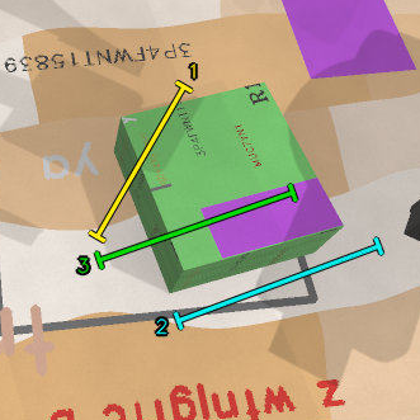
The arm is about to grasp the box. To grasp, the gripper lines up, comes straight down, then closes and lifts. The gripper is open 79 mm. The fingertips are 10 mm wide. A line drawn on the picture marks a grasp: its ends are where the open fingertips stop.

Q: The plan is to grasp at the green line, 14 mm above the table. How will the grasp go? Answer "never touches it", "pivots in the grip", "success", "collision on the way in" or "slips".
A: collision on the way in
